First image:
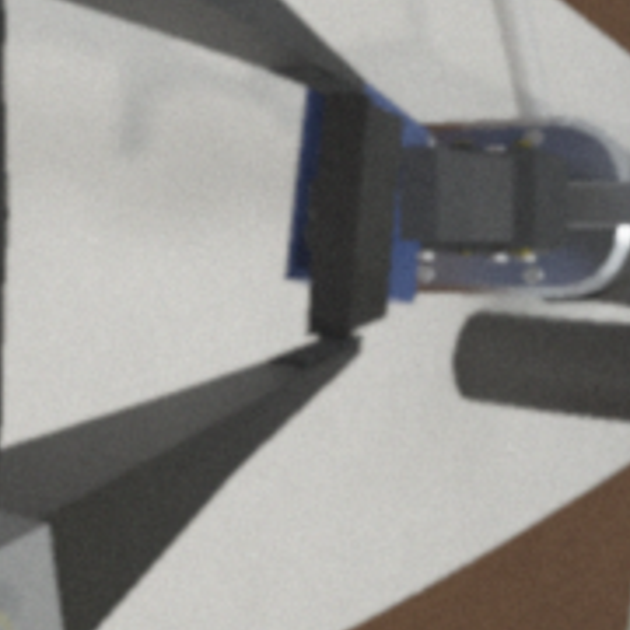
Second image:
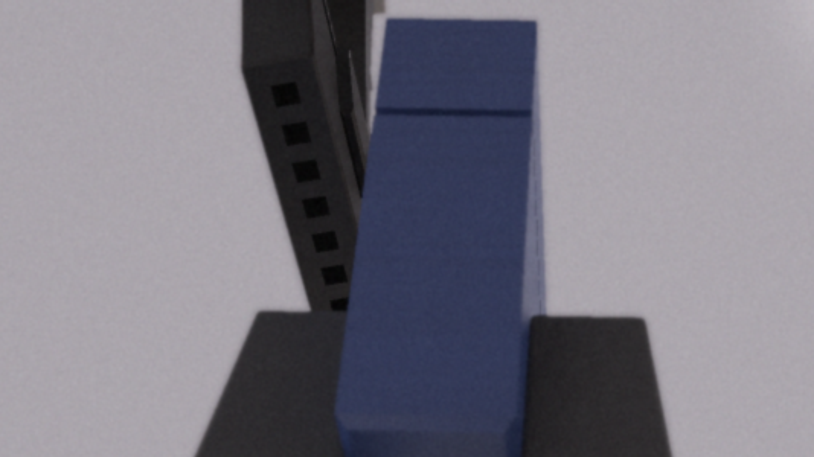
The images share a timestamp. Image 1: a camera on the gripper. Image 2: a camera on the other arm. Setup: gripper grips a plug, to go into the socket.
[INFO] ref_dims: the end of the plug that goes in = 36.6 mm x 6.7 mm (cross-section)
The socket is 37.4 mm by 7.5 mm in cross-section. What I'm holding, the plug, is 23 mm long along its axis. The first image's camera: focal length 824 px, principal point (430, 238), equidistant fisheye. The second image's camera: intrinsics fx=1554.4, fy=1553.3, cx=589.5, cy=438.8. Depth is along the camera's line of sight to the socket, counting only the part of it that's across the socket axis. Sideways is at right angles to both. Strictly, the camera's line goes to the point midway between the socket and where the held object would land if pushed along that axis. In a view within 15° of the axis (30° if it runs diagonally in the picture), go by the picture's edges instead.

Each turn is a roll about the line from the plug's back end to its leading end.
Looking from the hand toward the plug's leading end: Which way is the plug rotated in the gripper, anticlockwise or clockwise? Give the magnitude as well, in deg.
Clockwise, 5°
